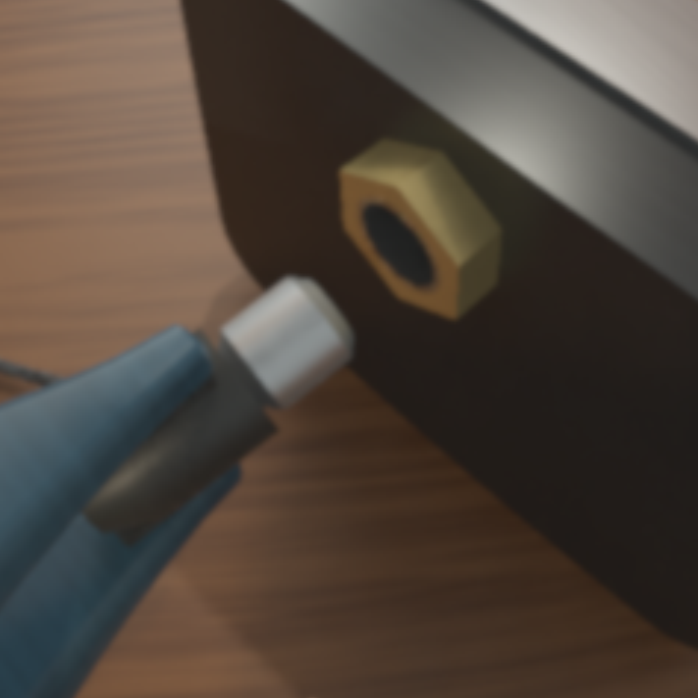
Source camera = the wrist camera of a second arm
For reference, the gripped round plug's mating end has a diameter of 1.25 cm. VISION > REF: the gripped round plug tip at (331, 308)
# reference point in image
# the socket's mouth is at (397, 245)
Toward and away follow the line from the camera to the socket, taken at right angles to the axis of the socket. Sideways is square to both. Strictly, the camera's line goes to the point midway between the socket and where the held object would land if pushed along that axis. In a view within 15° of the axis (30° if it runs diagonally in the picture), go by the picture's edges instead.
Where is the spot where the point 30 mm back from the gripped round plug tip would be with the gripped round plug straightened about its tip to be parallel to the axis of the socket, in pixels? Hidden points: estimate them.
(136, 459)

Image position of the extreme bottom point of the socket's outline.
(430, 286)

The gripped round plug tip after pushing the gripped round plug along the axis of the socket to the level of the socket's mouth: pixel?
(400, 253)

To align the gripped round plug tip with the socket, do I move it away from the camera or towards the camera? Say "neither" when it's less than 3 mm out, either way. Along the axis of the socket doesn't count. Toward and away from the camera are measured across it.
neither

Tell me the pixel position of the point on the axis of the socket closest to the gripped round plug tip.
(327, 301)

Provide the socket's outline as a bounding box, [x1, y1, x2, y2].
[362, 202, 435, 287]

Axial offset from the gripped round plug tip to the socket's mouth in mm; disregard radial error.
11.9 mm

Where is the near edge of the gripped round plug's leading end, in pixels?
(333, 306)

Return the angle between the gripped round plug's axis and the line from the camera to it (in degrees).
84°

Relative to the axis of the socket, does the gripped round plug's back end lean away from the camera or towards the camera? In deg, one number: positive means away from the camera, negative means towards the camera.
+14

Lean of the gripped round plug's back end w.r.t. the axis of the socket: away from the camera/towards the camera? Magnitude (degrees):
away, 14°

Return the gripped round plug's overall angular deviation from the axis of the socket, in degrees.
14°
